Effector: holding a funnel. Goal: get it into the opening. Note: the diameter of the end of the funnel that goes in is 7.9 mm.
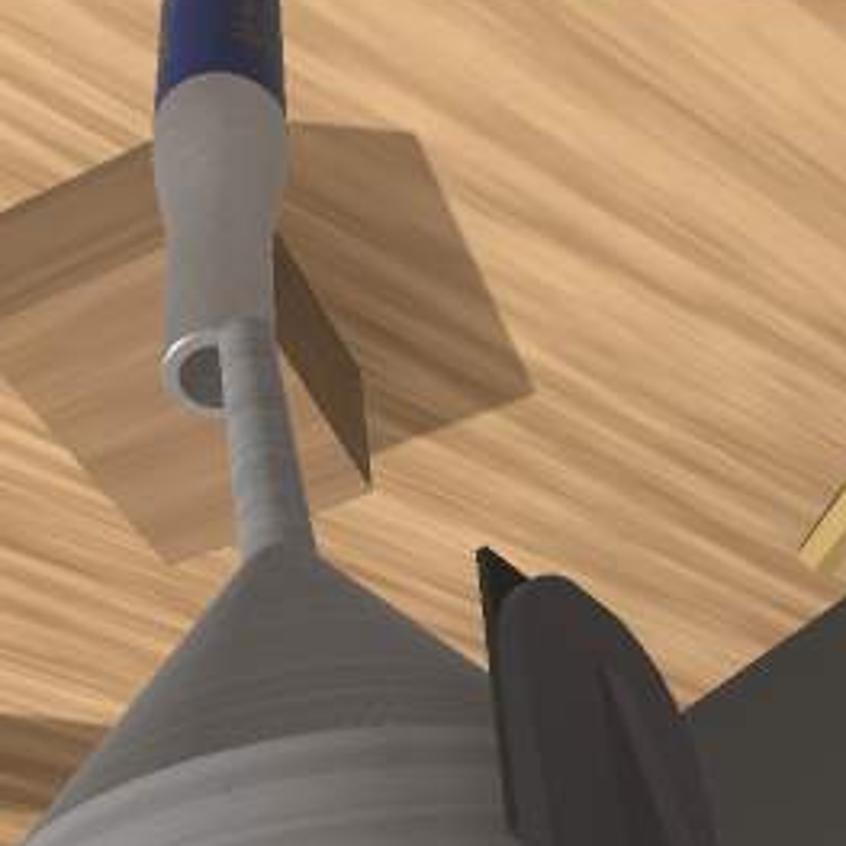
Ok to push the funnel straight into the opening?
No. Tilt the funnel's rear end 5.7° left and 6.1° toward the camera, pivoting on its tip. Move the funnel 3.2 mm left and 6.6 mm away from the camera. Then push it straight in.

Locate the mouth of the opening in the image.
(218, 377)

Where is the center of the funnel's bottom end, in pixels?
(246, 337)

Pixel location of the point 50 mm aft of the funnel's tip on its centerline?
(303, 720)

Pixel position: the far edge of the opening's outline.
(219, 408)

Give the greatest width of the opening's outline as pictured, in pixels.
81 px

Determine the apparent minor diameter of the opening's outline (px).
62 px

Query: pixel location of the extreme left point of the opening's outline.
(177, 377)

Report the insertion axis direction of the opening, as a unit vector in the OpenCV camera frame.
[-0.04, -0.76, 0.65]

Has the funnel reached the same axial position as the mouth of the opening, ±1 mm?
yes

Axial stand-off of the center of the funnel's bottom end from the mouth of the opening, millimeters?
0.8 mm

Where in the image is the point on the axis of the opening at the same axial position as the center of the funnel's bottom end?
(218, 382)

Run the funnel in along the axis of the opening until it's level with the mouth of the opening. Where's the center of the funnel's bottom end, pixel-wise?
(245, 333)

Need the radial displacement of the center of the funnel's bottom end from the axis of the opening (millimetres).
7.3 mm
